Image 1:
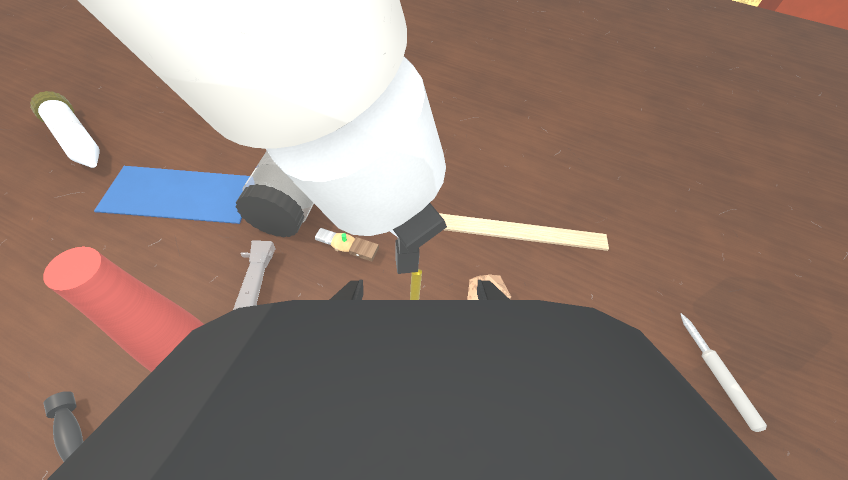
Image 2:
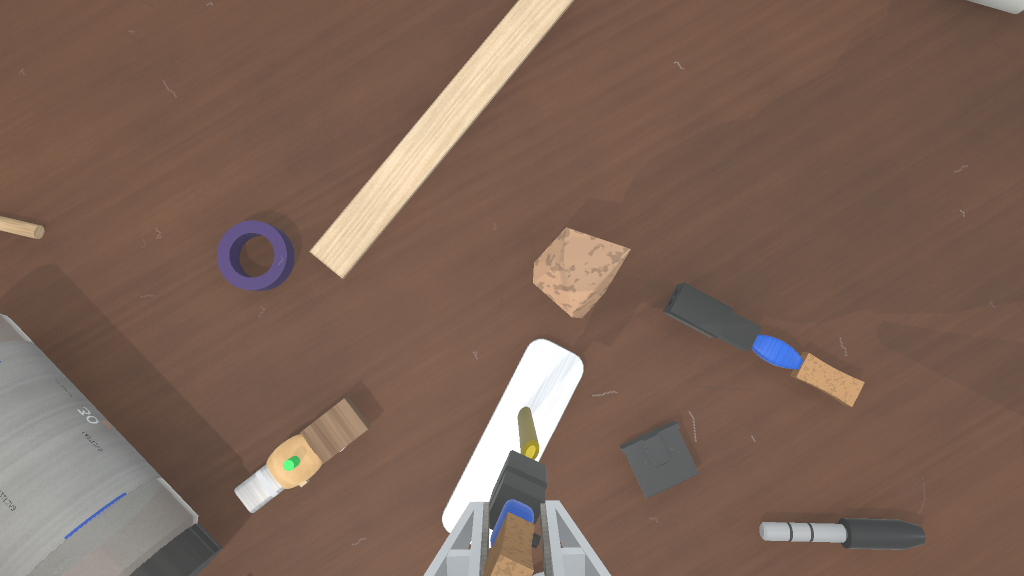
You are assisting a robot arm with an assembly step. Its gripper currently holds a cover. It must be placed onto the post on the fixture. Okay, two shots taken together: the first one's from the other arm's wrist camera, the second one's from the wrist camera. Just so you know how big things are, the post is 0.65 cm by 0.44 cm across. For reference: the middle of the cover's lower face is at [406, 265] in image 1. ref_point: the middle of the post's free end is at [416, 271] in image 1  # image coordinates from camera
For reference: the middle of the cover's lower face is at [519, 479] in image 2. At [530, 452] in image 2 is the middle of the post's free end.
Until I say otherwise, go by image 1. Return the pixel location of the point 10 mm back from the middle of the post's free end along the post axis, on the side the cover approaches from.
[417, 262]
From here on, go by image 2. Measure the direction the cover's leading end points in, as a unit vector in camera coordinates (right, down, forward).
[0.04, 0.07, 1.00]
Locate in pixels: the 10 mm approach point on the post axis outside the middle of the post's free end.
[531, 460]
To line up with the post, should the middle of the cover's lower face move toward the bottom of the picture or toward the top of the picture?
up
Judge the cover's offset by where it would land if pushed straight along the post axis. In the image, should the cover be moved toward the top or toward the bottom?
Top
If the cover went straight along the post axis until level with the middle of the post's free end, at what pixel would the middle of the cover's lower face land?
[519, 473]
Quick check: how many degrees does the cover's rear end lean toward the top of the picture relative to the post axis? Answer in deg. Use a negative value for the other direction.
1
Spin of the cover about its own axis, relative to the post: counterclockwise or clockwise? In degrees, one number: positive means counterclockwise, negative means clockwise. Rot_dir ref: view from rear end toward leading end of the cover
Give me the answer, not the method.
3
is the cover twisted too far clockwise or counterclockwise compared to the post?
counterclockwise
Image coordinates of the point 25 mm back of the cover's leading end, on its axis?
[515, 505]
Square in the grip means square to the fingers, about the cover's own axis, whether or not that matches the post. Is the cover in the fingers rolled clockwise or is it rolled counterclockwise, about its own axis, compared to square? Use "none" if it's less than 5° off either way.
clockwise
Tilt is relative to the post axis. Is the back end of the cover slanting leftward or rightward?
It slants leftward.
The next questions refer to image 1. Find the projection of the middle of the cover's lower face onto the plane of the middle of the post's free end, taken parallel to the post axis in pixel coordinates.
[406, 271]
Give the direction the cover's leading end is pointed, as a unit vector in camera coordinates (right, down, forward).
[-0.05, 0.60, 0.80]
